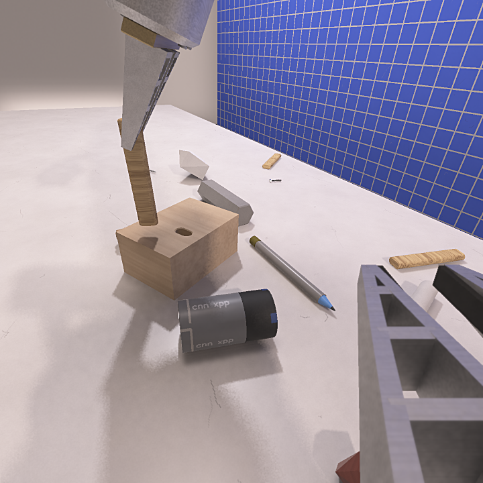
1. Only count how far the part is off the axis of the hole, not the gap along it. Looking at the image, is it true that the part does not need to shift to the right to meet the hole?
No

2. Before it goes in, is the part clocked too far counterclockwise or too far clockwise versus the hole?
counterclockwise

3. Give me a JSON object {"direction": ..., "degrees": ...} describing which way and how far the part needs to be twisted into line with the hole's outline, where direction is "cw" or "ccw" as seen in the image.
{"direction": "cw", "degrees": 38}

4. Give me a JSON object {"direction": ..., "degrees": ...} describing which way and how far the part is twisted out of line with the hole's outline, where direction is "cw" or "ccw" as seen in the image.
{"direction": "ccw", "degrees": 38}

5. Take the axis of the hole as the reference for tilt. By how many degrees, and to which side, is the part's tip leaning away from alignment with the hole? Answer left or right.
2 degrees, right

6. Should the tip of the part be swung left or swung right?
It should be swung left.
